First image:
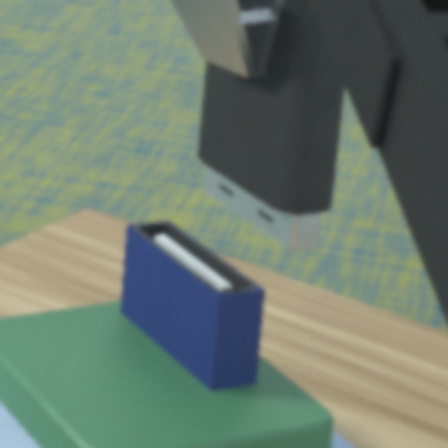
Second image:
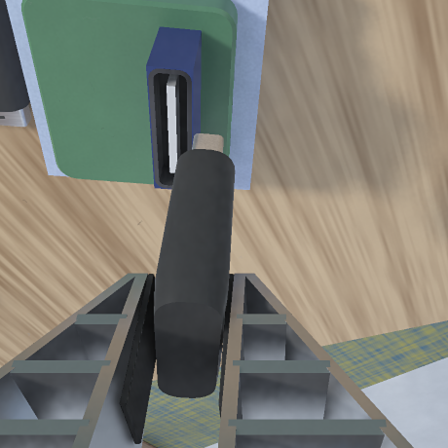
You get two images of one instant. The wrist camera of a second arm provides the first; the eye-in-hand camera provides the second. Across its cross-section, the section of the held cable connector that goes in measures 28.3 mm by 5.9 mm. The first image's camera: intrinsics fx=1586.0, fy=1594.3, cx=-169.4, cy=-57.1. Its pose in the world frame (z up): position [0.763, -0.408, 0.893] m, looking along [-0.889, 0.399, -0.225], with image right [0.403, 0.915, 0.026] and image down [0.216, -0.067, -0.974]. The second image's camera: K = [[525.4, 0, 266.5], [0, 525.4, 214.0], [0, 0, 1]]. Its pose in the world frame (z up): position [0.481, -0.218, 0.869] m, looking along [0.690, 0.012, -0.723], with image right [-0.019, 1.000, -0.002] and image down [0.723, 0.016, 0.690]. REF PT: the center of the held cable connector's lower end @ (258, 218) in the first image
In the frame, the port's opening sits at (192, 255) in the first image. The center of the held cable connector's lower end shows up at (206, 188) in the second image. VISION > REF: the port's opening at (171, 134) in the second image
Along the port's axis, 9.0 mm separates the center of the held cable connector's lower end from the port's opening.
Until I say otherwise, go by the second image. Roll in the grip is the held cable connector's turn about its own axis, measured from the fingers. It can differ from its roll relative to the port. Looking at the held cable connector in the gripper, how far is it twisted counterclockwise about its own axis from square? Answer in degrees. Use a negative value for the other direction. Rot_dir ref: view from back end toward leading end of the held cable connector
-7
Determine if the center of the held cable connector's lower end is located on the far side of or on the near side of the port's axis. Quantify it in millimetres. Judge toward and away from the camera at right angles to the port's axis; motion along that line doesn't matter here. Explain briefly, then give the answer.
The second image: leading end at (206, 188), port at (171, 134)
The first image: leading end at (258, 218), port at (192, 255)
Let g be the gap along the axis, d the offset away from the second image's camera, and s the offset to the right in the second image
s ≈ 9.2 mm
In the second image it looks 9.2 mm out along the axis: 0.59 g + 0.8 d - 0.05 s = 9.2
In the first image it looks 7.9 mm out along the axis: 0.92 g - 0.35 d + 0.17 s = 7.9
Solving: g = 9.0 mm, d = 5.5 mm
Answer: 5.5 mm to the far side
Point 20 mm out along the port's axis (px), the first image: (201, 150)
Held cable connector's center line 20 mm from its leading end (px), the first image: (269, 110)
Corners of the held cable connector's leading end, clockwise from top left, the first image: (201, 190), (228, 187), (320, 248), (290, 251)
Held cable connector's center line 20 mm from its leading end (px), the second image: (198, 258)
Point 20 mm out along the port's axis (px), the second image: (157, 196)
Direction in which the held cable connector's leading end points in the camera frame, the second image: [-0.01, -0.69, 0.72]
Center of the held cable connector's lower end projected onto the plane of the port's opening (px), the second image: (209, 162)
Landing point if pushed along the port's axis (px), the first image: (253, 265)
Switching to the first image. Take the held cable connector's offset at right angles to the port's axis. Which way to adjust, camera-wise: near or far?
Far.
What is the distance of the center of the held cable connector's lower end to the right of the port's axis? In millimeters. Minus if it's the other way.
10.7
